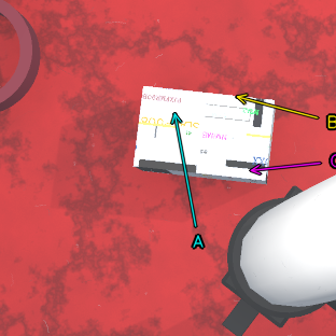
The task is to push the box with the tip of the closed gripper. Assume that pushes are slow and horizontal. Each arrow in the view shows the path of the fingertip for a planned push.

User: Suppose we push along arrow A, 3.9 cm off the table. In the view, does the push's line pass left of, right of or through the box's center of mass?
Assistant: Left of it

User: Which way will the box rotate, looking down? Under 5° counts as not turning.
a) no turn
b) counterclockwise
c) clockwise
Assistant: c
